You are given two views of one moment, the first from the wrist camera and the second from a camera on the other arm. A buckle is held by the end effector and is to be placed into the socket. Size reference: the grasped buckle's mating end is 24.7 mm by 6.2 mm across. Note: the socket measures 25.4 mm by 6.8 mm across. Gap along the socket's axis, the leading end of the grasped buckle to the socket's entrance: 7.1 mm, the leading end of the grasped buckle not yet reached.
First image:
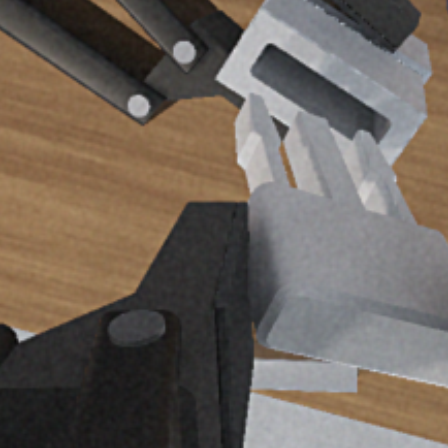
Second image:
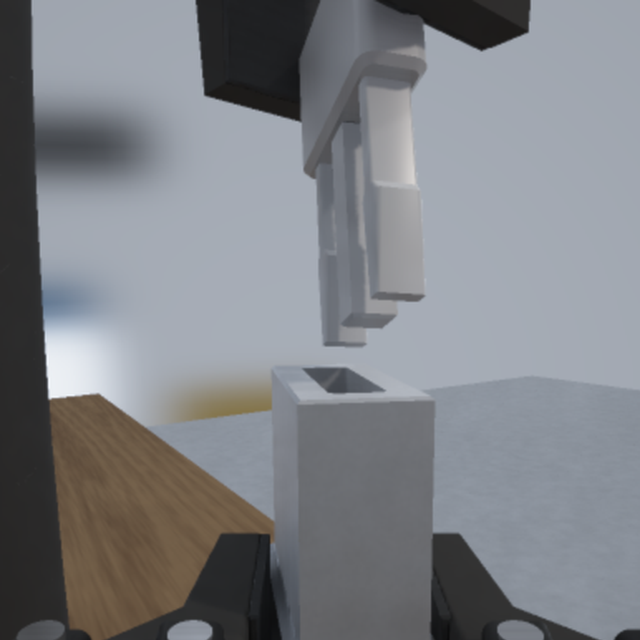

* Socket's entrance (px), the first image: (320, 97)
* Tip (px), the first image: (304, 129)
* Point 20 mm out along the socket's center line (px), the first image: (308, 133)
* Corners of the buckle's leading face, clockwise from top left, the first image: (249, 92), (371, 133), (355, 163), (233, 124)
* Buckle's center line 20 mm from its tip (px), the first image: (330, 198)
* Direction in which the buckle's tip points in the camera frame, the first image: [-0.21, -0.41, 0.89]
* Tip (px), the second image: (368, 323)
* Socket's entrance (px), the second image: (338, 378)
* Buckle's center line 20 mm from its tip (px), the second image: (360, 181)
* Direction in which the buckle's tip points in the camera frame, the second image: [0.03, 0.98, -0.20]
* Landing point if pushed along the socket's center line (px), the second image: (368, 377)
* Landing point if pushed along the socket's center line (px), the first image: (308, 116)
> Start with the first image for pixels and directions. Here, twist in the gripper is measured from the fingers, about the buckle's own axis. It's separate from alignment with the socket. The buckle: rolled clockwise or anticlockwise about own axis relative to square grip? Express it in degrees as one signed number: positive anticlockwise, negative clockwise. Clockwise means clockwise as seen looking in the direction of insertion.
-27
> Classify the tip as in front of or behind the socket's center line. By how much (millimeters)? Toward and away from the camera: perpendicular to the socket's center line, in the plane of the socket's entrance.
3.9 mm behind
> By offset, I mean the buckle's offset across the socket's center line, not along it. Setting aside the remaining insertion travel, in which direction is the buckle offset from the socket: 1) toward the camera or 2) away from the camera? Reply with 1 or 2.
2
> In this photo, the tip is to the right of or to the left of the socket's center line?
Left
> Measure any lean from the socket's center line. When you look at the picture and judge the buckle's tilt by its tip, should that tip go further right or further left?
The tip should go further right.
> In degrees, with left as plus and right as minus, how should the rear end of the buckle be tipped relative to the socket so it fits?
+20°
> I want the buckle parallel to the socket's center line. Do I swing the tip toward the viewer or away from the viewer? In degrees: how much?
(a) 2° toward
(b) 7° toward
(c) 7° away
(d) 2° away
c
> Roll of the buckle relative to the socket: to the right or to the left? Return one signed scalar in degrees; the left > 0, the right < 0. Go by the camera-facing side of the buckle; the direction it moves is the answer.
8
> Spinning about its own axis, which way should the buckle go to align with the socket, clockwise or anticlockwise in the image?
It should go clockwise.
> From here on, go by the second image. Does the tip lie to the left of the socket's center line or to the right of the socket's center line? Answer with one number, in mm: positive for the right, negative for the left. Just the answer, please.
3.9
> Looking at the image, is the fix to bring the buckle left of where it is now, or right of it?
The fix is to bring it left.
